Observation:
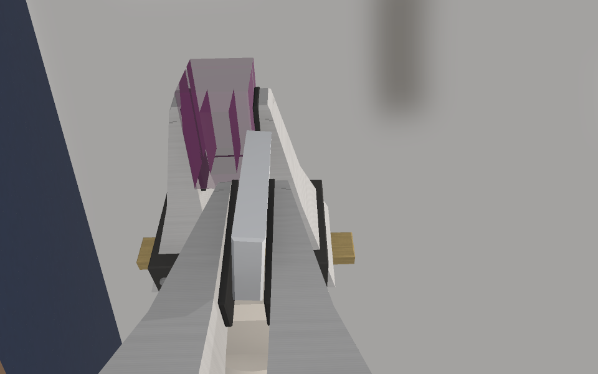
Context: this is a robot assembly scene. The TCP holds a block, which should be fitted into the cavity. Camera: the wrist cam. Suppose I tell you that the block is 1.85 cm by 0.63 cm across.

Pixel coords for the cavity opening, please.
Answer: (218, 144)
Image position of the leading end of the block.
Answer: (258, 159)
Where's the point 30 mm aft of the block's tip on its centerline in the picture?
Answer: (250, 239)
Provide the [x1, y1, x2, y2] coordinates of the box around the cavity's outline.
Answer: [199, 111, 236, 174]
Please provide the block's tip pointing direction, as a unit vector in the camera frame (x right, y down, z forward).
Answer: [-0.02, -0.62, 0.78]
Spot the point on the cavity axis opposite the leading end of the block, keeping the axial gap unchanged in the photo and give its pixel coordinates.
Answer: (217, 149)
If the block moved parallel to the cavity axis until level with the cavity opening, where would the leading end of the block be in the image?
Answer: (258, 154)
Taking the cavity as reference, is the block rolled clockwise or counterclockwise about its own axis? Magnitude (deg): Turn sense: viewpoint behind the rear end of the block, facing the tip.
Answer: clockwise, 6 deg
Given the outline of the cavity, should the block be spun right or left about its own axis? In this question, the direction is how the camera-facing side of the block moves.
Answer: left
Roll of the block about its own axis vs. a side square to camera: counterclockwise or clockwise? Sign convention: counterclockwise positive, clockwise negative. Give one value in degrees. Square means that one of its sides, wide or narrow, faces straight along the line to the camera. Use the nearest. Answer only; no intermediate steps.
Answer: 3
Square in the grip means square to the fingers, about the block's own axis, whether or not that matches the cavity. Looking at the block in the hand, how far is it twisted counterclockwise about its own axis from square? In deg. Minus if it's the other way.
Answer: -6
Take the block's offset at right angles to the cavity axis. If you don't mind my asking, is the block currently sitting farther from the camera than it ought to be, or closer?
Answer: farther
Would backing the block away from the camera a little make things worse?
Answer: Yes
